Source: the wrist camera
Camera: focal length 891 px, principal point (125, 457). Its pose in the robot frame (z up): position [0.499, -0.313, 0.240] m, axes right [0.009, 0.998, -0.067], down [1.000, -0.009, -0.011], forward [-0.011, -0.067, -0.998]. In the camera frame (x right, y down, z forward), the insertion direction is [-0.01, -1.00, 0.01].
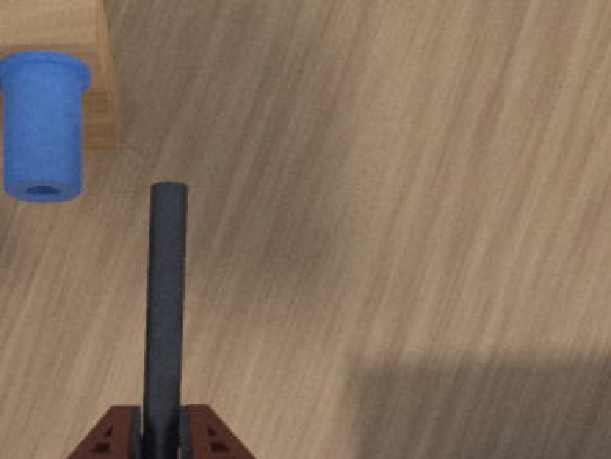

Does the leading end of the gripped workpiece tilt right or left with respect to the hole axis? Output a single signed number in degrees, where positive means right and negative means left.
+3
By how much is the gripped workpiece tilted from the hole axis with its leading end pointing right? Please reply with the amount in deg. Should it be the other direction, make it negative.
+3
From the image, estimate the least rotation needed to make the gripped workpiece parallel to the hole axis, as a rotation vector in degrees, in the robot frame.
[0, 0, 3]
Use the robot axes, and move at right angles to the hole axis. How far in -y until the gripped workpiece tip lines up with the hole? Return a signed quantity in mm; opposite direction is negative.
+27.7
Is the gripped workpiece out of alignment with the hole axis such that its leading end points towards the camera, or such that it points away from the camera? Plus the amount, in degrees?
0 degrees
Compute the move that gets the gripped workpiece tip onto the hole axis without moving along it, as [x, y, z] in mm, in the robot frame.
[0.0, -27.7, -29.8]
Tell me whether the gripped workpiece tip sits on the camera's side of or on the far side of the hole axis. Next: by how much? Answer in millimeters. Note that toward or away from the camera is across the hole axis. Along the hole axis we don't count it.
camera's side, 32.2 mm
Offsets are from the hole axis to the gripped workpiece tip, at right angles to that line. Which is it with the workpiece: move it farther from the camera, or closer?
Move it farther from the camera, 32.2 mm.
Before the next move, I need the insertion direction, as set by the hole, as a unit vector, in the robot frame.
[-1.00, 0.00, 0.00]
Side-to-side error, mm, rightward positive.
24.8 mm
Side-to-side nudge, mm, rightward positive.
-24.8 mm
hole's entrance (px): (43, 191)
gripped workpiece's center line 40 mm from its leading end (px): (161, 409)
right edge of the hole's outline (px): (59, 191)
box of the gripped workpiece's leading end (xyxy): [150, 181, 188, 193]
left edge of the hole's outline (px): (26, 191)
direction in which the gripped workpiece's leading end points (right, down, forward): [0.04, -1.00, 0.01]
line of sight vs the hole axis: 73 degrees
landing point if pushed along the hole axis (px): (169, 136)
